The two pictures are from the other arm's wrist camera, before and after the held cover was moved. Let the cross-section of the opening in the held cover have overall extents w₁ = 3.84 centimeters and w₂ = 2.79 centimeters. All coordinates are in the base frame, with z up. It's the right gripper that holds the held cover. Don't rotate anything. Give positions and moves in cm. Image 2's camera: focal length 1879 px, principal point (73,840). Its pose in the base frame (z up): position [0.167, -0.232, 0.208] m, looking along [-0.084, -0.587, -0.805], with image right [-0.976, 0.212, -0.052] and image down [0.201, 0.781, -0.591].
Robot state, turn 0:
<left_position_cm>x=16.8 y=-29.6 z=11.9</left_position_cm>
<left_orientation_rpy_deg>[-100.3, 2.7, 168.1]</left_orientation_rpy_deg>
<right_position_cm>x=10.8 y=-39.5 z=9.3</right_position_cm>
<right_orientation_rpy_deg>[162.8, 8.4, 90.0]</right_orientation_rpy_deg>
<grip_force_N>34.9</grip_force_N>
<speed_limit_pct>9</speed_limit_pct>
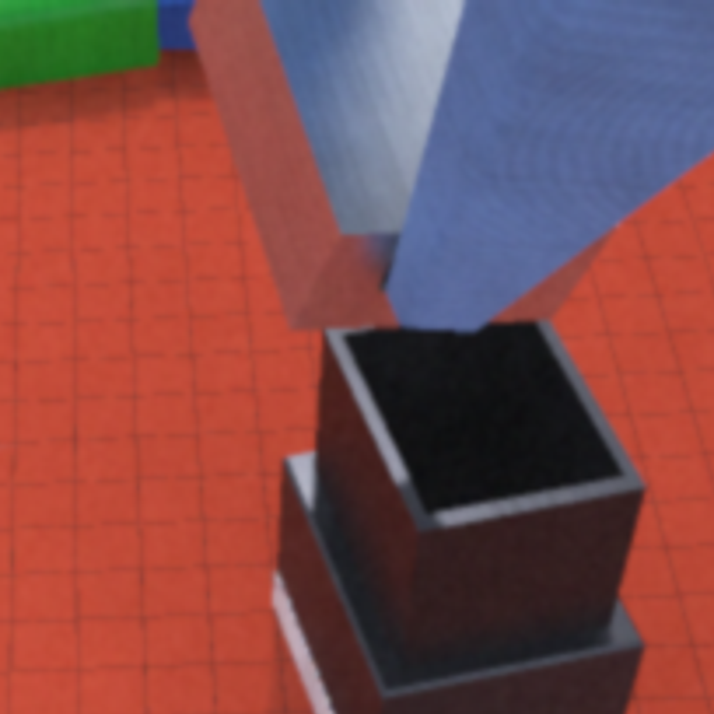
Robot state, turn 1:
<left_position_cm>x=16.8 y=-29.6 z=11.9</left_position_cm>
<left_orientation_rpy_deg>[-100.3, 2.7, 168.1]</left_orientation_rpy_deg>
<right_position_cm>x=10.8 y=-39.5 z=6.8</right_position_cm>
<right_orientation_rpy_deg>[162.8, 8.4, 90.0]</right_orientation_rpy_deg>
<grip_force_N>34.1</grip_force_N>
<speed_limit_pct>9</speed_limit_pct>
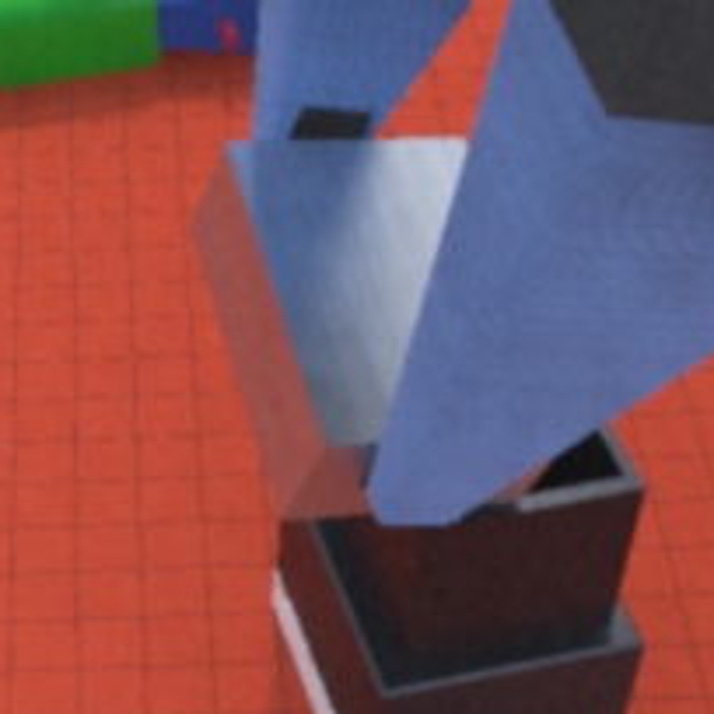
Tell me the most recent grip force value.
34.1 N

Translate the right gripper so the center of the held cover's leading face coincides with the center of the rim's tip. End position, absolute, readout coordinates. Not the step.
x=9.2 y=-39.4 z=5.9

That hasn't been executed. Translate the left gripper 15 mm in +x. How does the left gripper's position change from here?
x=1.5 y=0.0 z=0.0

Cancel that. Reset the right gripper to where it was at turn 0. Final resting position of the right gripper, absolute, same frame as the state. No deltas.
x=10.8 y=-39.5 z=9.3
